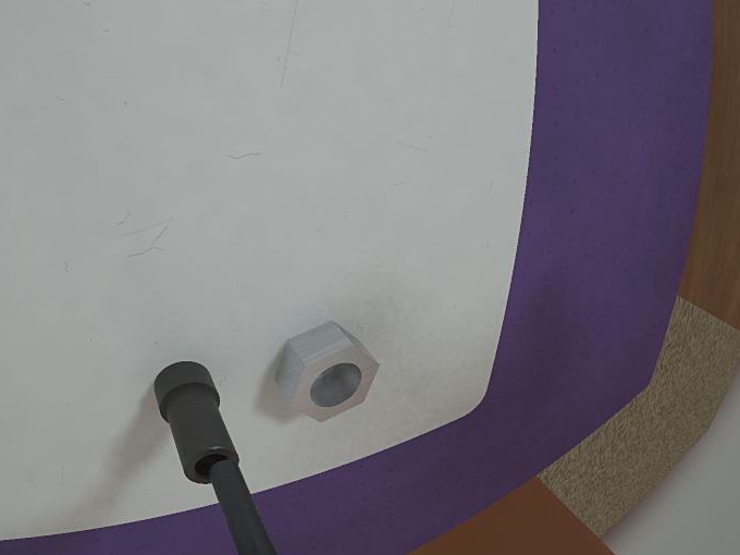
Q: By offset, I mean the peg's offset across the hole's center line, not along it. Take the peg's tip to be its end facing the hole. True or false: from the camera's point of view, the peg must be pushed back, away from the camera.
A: True
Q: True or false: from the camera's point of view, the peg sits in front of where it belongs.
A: True
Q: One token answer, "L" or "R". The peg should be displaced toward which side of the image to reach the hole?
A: L
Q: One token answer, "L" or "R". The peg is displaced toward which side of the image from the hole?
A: R
